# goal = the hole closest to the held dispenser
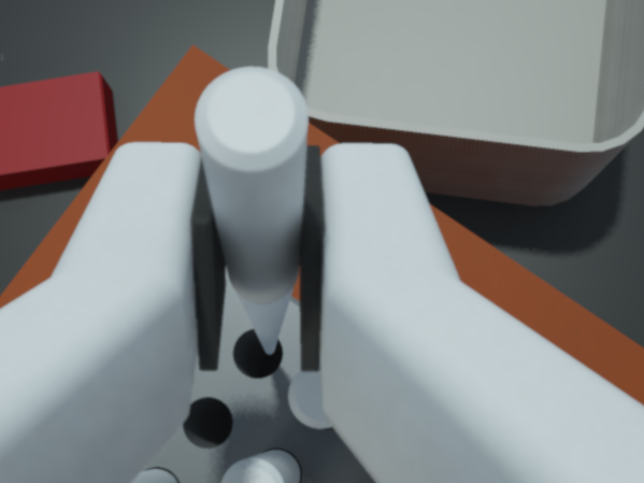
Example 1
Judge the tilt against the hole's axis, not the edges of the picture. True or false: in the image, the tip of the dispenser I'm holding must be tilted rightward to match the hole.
True

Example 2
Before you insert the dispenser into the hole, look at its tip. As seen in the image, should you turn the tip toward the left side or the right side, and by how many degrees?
The right side, 4 degrees

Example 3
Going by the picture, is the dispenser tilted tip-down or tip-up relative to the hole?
tip-down

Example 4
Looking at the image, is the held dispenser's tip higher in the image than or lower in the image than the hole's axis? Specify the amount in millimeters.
0 mm
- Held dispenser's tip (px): x=269, y=349
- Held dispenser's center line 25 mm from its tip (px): x=267, y=317
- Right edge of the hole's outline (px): x=283, y=353
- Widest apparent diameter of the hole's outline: 51 px
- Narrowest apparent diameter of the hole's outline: 50 px
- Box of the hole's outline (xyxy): [232, 328, 283, 378]
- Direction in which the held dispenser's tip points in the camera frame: [0.01, 0.28, 0.96]
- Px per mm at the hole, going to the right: 5.7

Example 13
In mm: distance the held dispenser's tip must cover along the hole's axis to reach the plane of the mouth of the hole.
Can't tell exactly when looking along the axis: about 0 to 15 mm. A look from the side would help.
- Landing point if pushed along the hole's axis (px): x=272, y=352
